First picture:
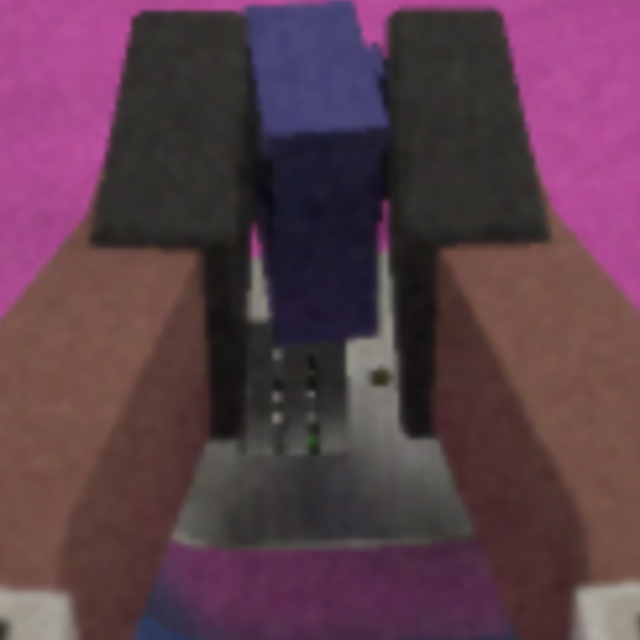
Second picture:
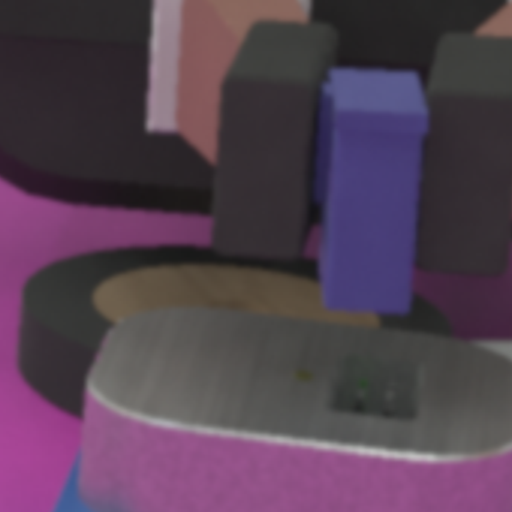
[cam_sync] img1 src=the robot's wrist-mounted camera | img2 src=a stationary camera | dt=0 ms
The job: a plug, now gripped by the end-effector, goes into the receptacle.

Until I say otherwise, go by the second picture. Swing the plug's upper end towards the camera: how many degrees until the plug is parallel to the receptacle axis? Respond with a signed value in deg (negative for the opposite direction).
2
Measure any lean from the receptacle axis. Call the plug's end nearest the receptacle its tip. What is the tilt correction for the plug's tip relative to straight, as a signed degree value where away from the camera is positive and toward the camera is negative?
+2°
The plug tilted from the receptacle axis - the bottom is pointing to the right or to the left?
Right
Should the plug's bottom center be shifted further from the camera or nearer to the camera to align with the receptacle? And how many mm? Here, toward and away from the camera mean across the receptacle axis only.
1.0 mm further
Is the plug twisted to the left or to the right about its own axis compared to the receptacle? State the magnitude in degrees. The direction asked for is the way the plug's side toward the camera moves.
6° right
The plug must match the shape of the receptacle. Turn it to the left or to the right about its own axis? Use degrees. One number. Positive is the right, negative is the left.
-6
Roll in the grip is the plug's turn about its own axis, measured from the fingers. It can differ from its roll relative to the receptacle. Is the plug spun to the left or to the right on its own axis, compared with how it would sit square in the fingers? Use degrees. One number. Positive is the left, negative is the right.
-6
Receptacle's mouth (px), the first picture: (293, 382)
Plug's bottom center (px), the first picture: (314, 276)
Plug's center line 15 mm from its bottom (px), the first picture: (312, 126)
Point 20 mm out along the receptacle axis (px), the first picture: (279, 191)
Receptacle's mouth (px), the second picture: (375, 386)
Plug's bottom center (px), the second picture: (362, 289)
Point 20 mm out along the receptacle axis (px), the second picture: (396, 201)
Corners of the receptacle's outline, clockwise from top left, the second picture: (337, 353), (426, 364), (415, 421), (323, 409)
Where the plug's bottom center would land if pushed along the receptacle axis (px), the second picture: (352, 386)
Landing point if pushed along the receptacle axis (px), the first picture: (320, 373)
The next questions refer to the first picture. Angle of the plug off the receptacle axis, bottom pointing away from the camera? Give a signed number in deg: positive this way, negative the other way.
2
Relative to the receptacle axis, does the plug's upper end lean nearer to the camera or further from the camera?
Nearer
